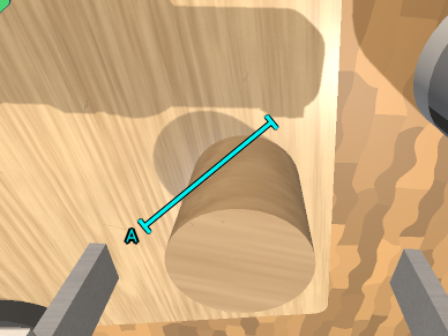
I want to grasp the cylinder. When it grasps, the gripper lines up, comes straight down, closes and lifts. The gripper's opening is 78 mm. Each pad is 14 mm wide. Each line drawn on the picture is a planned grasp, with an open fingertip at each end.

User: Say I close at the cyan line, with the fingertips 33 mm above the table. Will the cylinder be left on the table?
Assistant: Yes.
